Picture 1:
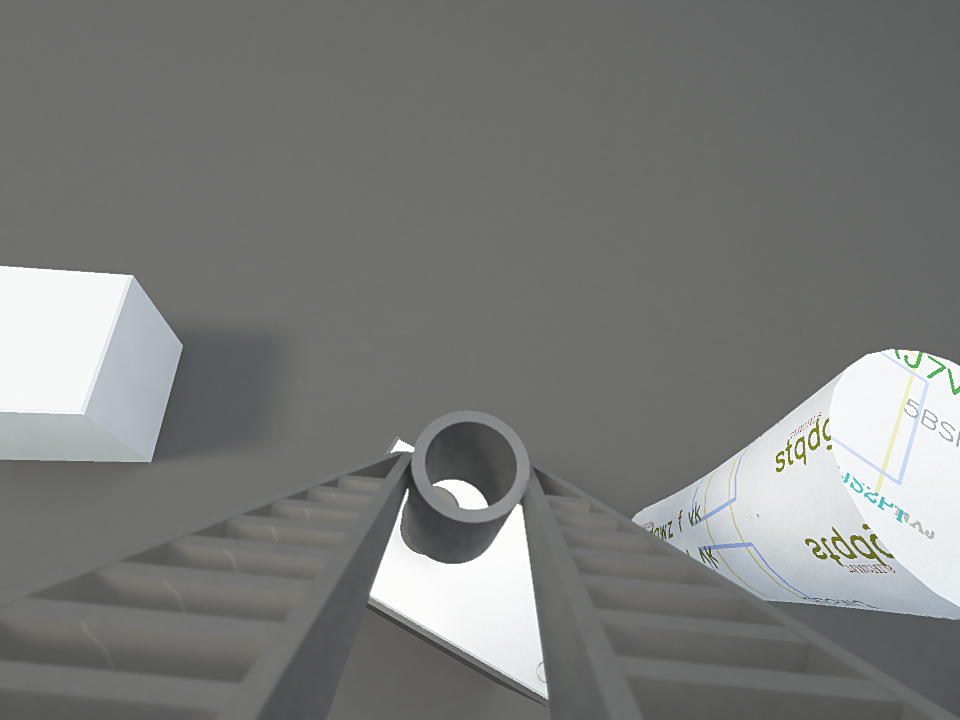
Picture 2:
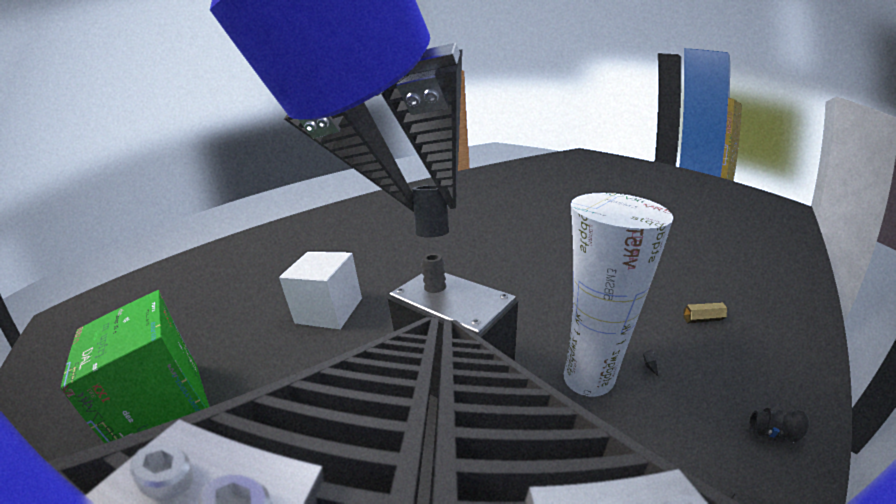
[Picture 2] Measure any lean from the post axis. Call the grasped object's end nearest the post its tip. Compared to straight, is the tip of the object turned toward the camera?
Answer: Yes
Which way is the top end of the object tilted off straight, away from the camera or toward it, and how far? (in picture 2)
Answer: Away from the camera, 6.8 degrees
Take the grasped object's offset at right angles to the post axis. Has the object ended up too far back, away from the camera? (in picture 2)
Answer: No
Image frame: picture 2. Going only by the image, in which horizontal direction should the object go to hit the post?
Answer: Leftward
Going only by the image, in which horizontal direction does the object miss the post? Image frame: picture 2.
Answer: Rightward
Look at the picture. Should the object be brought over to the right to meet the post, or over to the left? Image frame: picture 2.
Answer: left
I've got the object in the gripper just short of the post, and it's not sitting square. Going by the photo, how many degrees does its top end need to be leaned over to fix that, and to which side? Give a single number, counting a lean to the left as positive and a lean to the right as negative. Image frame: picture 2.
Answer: 1.9°
